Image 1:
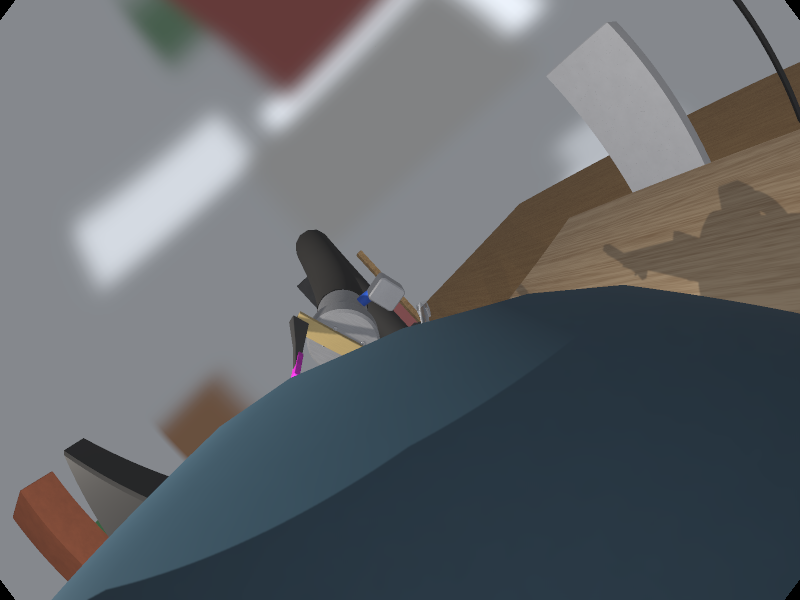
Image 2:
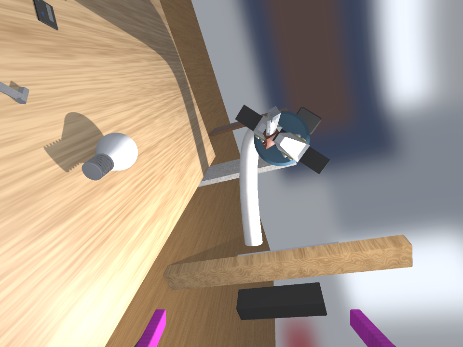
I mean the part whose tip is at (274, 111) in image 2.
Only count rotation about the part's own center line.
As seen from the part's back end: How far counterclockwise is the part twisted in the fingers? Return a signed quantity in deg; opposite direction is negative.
23
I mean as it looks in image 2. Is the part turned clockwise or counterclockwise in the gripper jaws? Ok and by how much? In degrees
23° clockwise
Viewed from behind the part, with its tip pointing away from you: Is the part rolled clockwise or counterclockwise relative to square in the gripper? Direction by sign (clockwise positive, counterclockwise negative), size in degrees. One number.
-23
